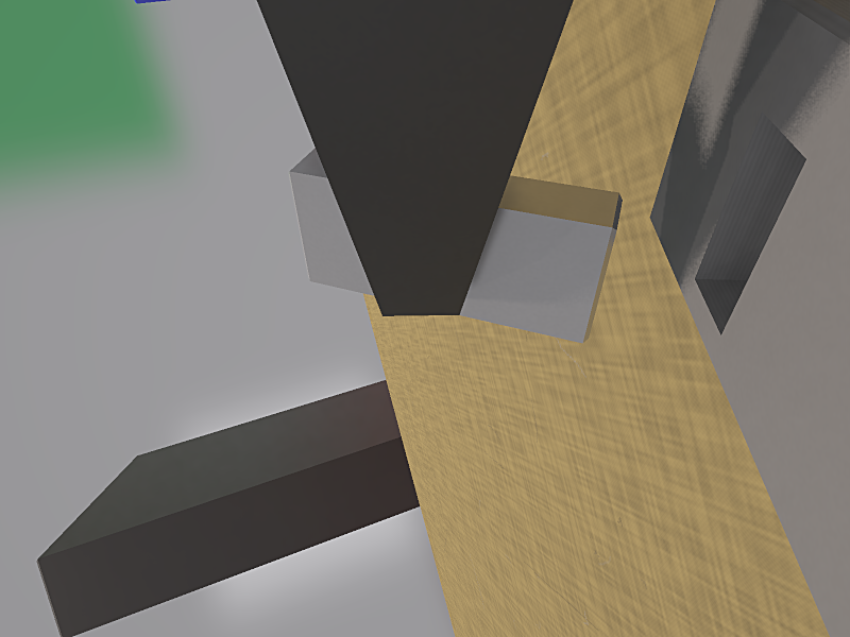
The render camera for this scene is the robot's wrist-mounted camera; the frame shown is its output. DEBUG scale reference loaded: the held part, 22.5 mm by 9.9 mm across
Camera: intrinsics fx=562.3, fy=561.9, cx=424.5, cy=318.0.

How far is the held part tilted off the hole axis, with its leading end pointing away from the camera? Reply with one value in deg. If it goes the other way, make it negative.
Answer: -13
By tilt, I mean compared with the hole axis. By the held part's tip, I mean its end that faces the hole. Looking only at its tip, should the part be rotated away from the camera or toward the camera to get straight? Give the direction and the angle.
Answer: Away from the camera, 13°
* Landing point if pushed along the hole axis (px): (670, 274)
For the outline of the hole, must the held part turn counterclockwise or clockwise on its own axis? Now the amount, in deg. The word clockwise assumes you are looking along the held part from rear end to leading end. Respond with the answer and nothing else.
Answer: 0°
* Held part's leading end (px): (604, 272)
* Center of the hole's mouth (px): (740, 230)
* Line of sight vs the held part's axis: 88°
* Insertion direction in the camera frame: [1.00, 0.03, -0.05]
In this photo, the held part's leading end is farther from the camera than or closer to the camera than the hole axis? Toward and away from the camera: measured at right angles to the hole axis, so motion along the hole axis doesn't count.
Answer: Farther
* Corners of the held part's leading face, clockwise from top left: (622, 200), (617, 230), (588, 338), (595, 306)
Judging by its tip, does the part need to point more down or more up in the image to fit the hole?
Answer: up
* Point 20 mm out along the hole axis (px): (569, 226)
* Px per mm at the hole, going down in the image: 8.6
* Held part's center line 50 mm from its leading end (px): (319, 217)
